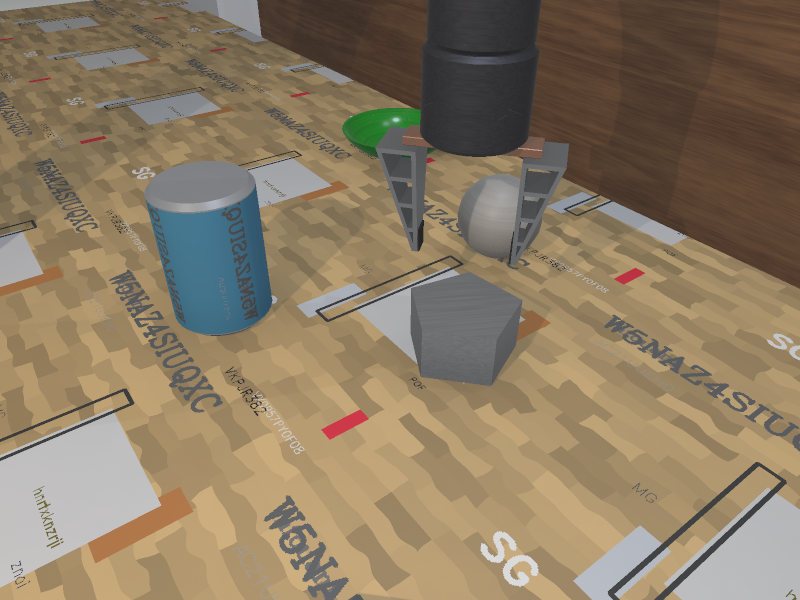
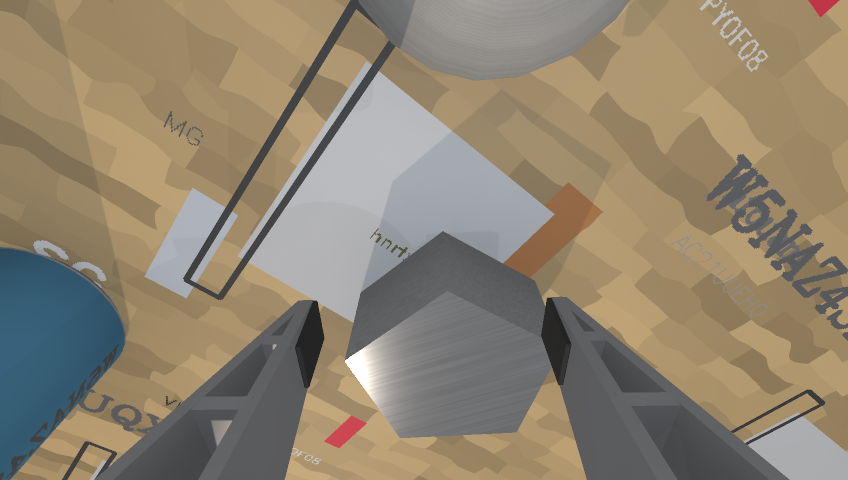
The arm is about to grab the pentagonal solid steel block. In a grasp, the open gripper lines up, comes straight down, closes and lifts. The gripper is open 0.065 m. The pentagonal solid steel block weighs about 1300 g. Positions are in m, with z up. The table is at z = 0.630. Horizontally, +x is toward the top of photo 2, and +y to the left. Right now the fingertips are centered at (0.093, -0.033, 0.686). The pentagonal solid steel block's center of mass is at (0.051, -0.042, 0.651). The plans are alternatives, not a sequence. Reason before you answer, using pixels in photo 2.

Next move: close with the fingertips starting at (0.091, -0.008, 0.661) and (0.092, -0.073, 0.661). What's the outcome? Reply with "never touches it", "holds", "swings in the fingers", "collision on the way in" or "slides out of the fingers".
Open fingertips: (358, 274) and (544, 271)
Their height above the table: 0.031 m
Way in: clear.
The fingers overlap it by 0.011 m from their tips.
They meet a corner or a slope.
That's too steep for friction to hold.
Answer: slides out of the fingers

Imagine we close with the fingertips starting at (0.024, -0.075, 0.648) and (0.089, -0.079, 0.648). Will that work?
Open fingertips: (521, 379) and (551, 258)
Their height above the table: 0.018 m
Way in: a finger hits the pentagonal solid steel block at (516, 423).
Answer: No

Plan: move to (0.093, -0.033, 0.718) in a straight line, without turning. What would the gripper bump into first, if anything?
Path of the gripper's tip: (432, 318) to (433, 412)
Height above the table: 0.056 m to 0.088 m
Nothing is in the way.
Answer: Nothing
